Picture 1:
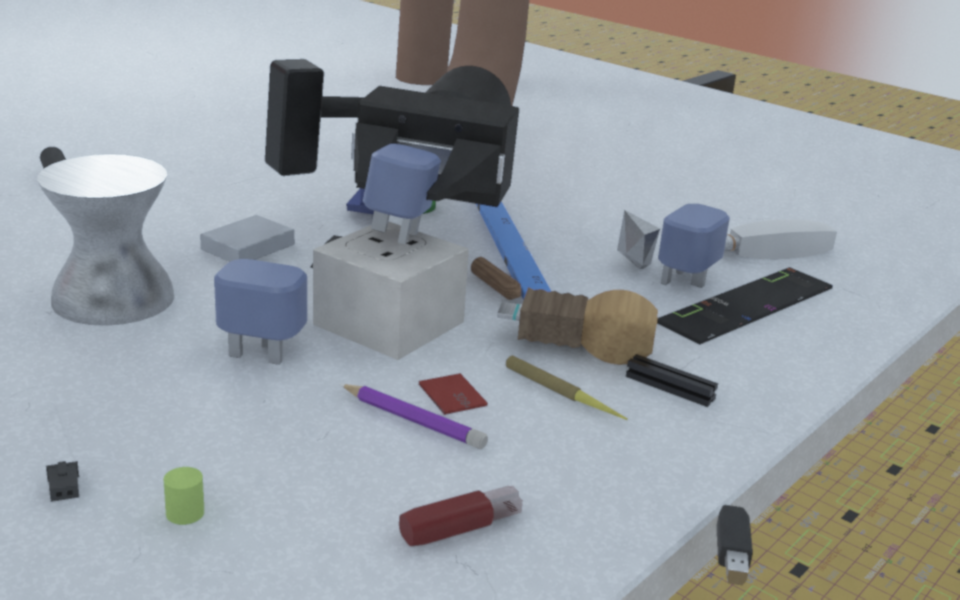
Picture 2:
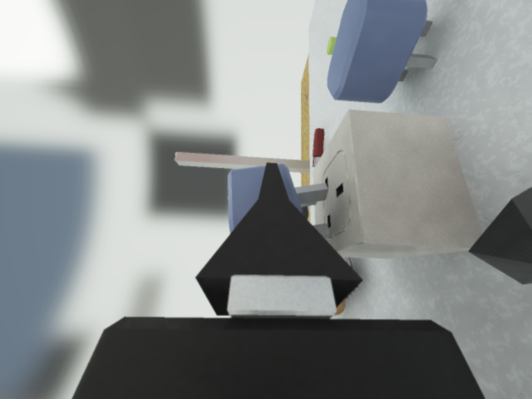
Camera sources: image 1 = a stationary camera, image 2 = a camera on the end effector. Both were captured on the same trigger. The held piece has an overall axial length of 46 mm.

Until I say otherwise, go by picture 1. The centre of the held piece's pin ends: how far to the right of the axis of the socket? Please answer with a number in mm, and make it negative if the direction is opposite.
2.6
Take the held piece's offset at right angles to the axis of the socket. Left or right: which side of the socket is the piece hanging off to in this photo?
right
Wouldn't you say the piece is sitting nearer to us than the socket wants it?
No
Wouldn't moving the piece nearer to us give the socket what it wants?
Yes
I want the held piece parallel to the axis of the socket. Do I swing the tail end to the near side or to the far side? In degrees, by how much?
near side, 6 degrees
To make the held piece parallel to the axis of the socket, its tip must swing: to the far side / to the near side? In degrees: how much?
far side, 6 degrees
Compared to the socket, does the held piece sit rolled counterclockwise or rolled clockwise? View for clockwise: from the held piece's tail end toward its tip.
counterclockwise
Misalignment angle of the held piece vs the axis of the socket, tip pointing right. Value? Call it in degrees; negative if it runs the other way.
-9
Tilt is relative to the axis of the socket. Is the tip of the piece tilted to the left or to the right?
The tip is tilted to the left.
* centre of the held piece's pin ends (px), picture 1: [391, 234]
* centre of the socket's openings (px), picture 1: [386, 243]
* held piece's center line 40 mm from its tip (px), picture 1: [405, 164]
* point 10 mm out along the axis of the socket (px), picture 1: [386, 226]
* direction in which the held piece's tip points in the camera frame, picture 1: [-0.22, 0.92, 0.31]
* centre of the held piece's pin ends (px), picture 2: [324, 201]
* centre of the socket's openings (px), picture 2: [333, 195]
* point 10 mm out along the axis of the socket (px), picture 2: [314, 194]
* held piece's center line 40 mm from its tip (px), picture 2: [245, 213]
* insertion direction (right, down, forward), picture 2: [1.00, 0.05, 0.05]
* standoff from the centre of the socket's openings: 5.0 mm
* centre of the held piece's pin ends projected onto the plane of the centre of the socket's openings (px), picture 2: [333, 202]
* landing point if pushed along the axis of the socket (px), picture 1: [391, 242]
